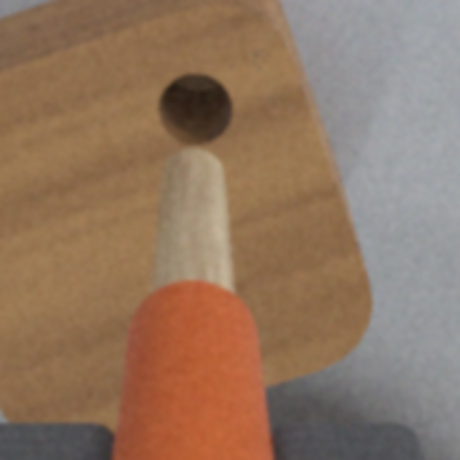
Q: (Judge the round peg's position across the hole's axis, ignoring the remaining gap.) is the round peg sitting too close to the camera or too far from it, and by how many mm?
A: too far from the camera, 0.6 mm

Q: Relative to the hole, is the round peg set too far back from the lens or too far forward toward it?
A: Too far back from the lens, 0.6 mm.

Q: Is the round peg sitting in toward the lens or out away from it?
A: out

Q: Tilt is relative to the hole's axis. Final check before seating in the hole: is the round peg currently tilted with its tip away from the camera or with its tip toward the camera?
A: It is tilted with its tip 3° away from the camera.

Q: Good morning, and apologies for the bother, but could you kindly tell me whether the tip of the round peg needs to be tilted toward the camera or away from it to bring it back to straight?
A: Toward

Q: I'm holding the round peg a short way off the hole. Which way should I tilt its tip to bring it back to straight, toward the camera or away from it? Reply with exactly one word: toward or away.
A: toward
